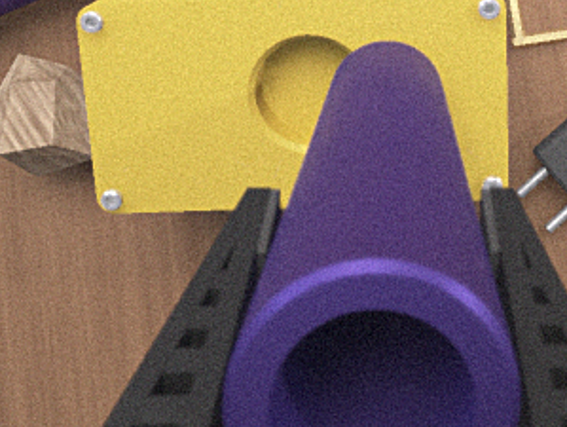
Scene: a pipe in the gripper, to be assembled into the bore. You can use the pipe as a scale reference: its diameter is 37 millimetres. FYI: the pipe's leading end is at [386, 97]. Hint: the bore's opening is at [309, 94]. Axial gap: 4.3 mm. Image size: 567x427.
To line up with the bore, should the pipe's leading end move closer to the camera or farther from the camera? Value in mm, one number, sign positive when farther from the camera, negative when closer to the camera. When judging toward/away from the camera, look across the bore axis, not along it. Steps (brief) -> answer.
Tip at [386, 97], bore at [309, 94]
Gap along the axis ≈ 4.3 mm
Pushed straight in, it lands at [387, 92]
Its miss has a component of 22.9 px closer to the camera
Scale that way ≈ 2.89 px/mm
Offset = 22.9 / 2.89 = 7.9 mm
=> 7.9
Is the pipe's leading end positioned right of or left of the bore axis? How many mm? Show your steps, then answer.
Tip at [386, 97], bore at [309, 94]
Gap along the axis ≈ 4.3 mm
Pushed straight in, it lands at [387, 92]
Its miss has a component of 73.7 px right
Scale that way ≈ 3.04 px/mm
Offset = 73.7 / 3.04 = 24.2 mm
=> 24.2 mm right
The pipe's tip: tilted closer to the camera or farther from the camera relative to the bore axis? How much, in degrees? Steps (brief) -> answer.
If it were straight, the pipe would be seen about 22° from end-on
It's seen about 16° from end-on
Its rear end leans 22 - 16 = 6° closer to the camera, so its tip points farther from the camera
=> 6 degrees farther
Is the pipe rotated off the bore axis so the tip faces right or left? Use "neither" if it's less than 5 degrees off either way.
neither
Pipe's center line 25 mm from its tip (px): [385, 121]
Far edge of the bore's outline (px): [295, 146]
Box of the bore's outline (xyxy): [253, 40, 366, 147]
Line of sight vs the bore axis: 23 degrees
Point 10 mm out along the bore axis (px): [304, 106]
